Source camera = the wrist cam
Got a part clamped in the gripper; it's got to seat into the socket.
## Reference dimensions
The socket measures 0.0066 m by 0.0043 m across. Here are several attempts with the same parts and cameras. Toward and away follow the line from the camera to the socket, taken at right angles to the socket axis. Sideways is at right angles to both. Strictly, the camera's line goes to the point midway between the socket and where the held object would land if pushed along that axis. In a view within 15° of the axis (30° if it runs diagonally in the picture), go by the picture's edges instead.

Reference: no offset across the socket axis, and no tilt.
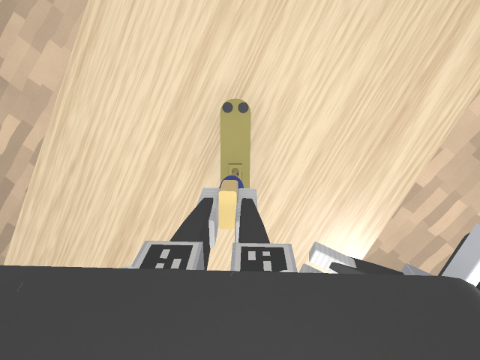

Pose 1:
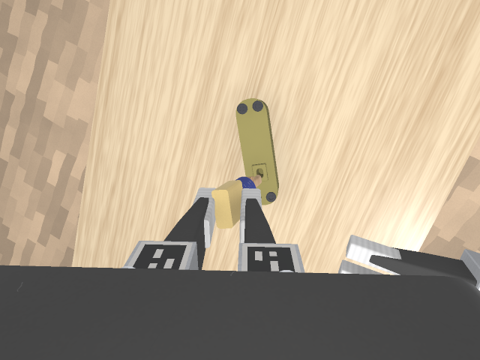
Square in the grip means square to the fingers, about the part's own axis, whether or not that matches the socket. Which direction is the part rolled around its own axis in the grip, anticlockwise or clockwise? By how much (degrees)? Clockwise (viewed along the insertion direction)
Anticlockwise, 9 degrees
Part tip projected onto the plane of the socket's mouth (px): (260, 175)

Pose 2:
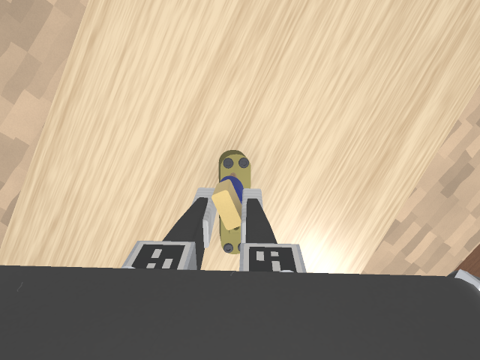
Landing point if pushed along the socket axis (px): (233, 176)

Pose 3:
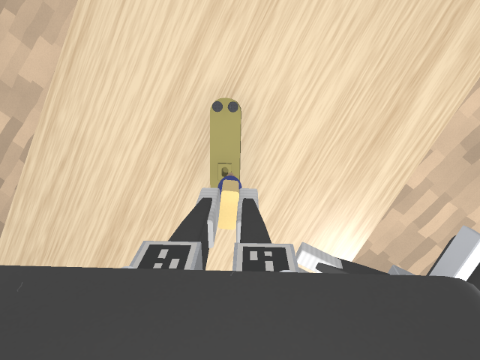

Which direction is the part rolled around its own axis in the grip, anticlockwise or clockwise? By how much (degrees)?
Clockwise, 6 degrees
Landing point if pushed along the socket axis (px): (231, 173)

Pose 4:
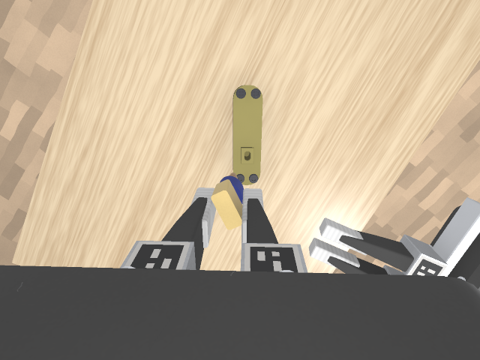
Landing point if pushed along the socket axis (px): (233, 166)

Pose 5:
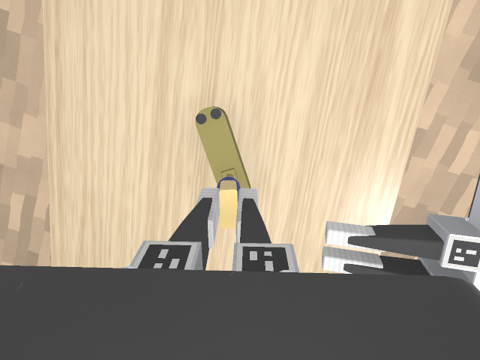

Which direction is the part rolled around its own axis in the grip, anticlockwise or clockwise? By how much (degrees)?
Anticlockwise, 1 degree
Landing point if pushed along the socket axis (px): (229, 176)

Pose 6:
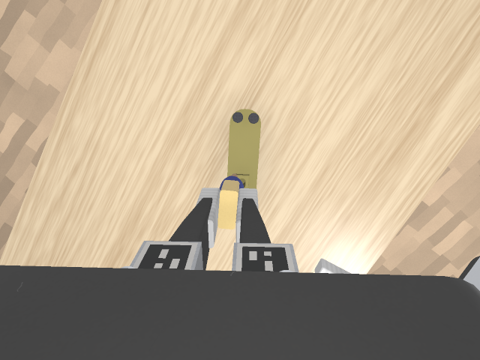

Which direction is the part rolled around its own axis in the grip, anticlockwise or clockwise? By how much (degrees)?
Clockwise, 5 degrees
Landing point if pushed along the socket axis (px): (234, 175)

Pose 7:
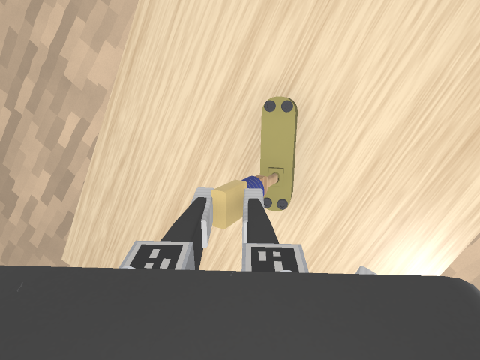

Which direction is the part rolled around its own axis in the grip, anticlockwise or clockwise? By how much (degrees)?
0 degrees
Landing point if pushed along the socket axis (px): (275, 177)
